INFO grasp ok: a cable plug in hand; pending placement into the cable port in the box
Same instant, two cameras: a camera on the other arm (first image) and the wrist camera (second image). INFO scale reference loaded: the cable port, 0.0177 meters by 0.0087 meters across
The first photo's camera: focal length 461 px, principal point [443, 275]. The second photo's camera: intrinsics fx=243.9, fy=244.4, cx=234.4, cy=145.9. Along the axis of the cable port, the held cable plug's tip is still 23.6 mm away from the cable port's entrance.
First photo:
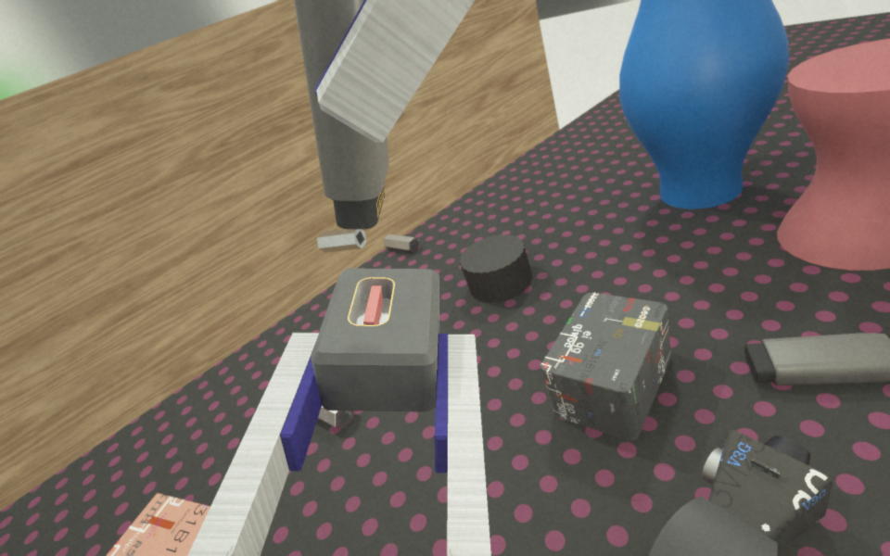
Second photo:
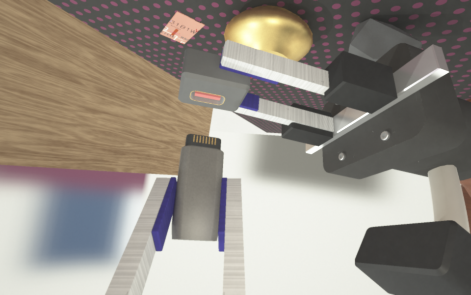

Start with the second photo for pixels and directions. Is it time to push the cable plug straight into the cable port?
Yes. It's lined up and straight, so guide it straight in.
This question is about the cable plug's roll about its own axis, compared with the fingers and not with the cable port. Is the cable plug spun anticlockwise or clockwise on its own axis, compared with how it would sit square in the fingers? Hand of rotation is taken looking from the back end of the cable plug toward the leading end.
Clockwise
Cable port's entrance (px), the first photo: [372, 300]
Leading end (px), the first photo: [362, 209]
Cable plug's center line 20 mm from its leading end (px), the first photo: [351, 109]
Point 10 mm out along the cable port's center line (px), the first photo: [368, 264]
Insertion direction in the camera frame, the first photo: [0.00, 0.82, 0.57]
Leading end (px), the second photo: [203, 138]
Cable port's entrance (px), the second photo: [207, 98]
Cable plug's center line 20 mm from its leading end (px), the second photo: [200, 178]
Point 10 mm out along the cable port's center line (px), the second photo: [205, 114]
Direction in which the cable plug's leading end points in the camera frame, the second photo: [0.03, -0.92, 0.39]
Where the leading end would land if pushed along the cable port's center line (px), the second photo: [207, 98]
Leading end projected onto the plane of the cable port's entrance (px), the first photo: [372, 300]
